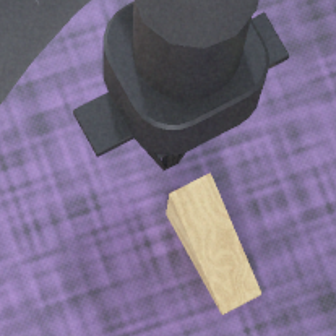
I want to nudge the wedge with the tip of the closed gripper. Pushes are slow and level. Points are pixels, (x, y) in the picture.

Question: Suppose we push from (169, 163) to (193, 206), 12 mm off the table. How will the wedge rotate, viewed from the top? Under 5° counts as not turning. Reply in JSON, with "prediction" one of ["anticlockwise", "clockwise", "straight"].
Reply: {"prediction": "straight"}
